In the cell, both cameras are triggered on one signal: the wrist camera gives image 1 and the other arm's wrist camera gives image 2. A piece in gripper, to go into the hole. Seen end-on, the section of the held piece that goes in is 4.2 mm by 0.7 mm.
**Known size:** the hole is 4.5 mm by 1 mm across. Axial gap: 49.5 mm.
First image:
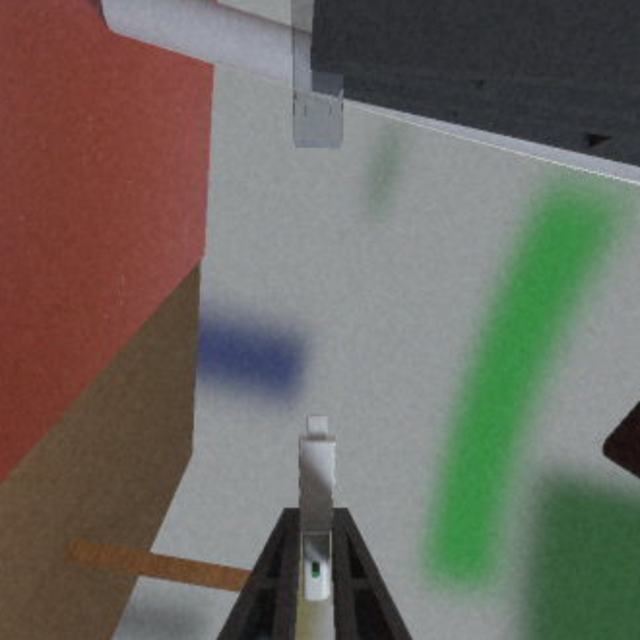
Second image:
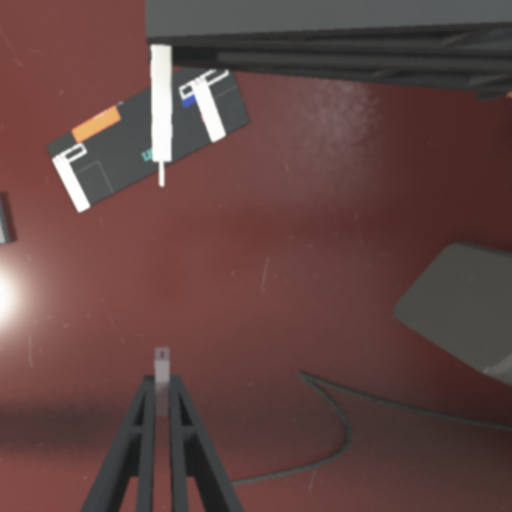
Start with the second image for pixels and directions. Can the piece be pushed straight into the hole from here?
Yes. It's lined up and straight, so slide it straight in.
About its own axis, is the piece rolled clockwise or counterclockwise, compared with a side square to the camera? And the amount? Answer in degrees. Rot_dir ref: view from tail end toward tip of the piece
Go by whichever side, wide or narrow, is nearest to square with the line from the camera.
Unclear from this view: somewhere between 30 degrees clockwise and 9 degrees counterclockwise. I'd look again from closer, or from another side.
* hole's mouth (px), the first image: (317, 144)
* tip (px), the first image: (317, 415)
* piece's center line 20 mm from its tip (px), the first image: (316, 495)
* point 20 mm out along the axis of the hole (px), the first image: (317, 269)
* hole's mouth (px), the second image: (162, 354)
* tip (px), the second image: (161, 185)
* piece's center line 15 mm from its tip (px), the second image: (161, 111)
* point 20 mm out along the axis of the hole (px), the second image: (162, 297)
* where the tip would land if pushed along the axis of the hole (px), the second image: (162, 354)
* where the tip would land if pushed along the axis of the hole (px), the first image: (317, 144)
